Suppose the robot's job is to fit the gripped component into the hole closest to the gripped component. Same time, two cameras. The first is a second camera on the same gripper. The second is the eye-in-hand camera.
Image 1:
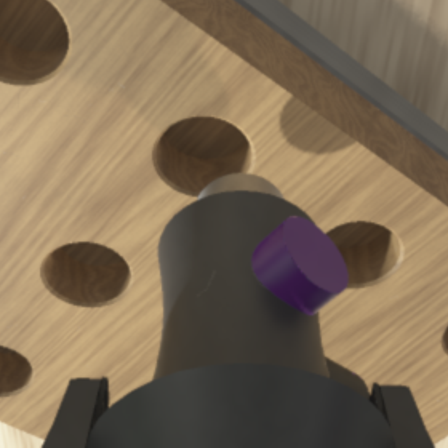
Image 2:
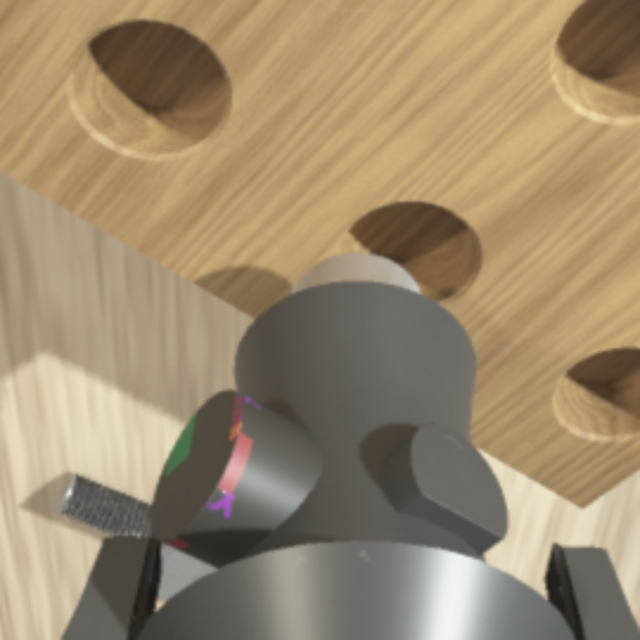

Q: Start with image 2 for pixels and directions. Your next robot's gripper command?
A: Move the gripped component 8.2 mm right and 3.5 mm to the far side. Then push it straight in.
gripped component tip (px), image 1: (241, 206)
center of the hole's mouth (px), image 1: (203, 157)
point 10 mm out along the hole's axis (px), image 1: (201, 187)
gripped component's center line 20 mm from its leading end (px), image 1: (241, 280)
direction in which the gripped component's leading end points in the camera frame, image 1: [-0.02, -0.49, 0.87]
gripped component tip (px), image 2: (355, 301)
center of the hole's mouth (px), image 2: (408, 260)
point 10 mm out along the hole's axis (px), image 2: (411, 305)
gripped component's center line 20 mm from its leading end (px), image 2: (355, 412)
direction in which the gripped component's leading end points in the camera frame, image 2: [-0.02, -0.49, 0.87]
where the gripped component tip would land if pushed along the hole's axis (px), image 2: (355, 244)
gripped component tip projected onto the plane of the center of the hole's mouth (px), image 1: (240, 168)
